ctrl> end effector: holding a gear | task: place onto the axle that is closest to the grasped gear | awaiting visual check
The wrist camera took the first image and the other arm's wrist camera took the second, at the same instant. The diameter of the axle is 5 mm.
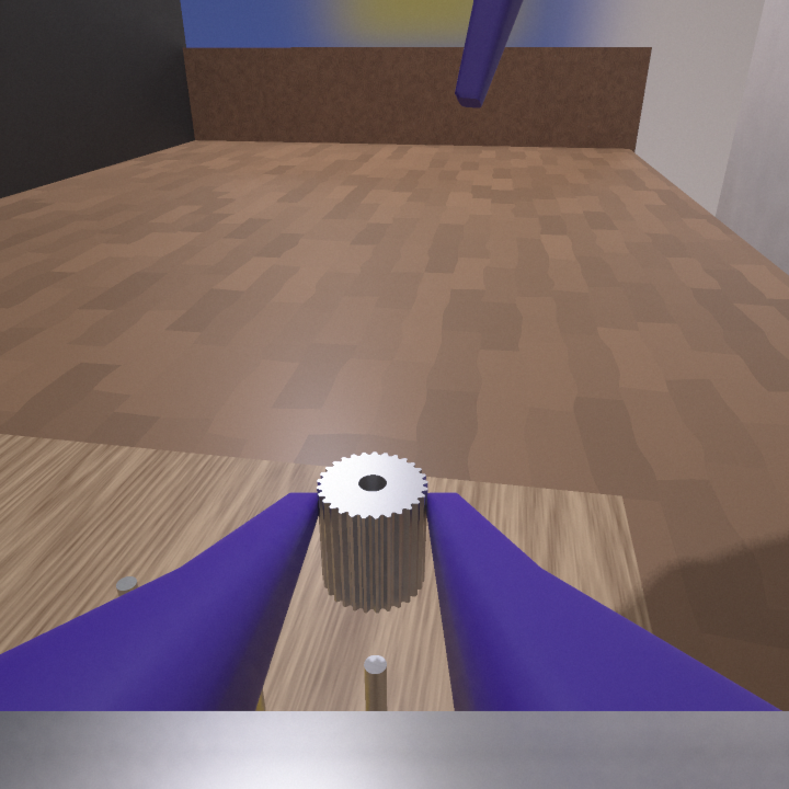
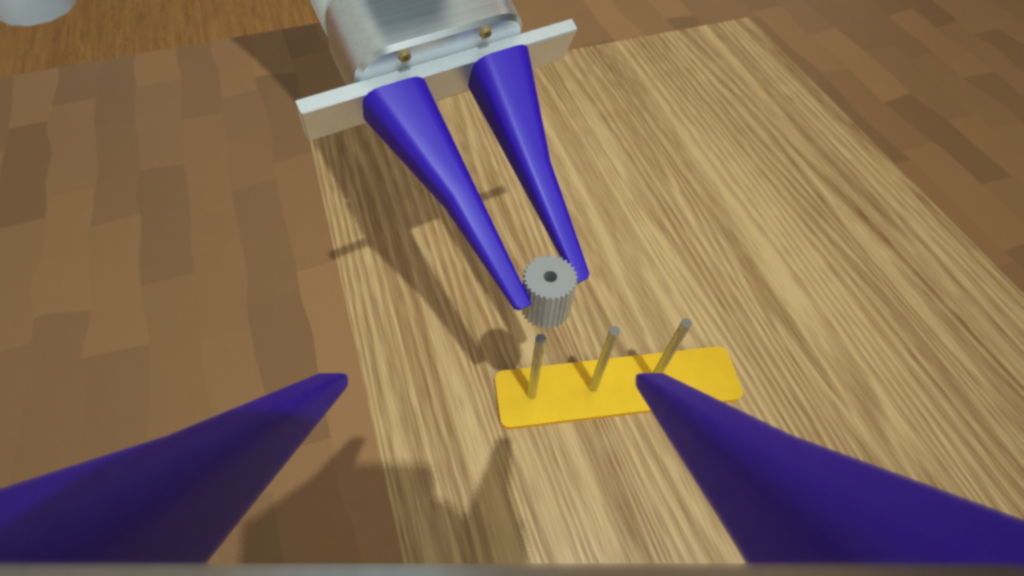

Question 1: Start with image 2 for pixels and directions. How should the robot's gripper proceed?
It's lined up and straight, so slide it straight on.
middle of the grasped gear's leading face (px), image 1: (373, 573)
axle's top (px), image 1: (375, 664)
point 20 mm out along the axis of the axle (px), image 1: (374, 598)
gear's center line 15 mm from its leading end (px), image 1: (373, 515)
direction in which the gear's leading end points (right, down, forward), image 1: [0.00, 0.88, 0.48]
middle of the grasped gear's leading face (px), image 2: (545, 307)
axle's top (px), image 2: (540, 338)
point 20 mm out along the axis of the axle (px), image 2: (544, 316)
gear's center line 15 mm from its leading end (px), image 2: (548, 287)
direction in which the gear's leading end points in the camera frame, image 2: [-0.03, 0.56, 0.83]
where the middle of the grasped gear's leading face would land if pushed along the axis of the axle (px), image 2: (540, 338)
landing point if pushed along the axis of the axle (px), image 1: (375, 664)

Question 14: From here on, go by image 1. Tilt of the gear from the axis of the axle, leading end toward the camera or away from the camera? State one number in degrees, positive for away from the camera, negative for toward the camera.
0.3

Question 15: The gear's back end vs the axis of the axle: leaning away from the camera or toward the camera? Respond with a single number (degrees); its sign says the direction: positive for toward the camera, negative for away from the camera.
0.3

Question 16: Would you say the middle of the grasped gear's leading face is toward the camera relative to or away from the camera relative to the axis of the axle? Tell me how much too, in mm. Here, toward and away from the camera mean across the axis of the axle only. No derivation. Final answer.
0 mm
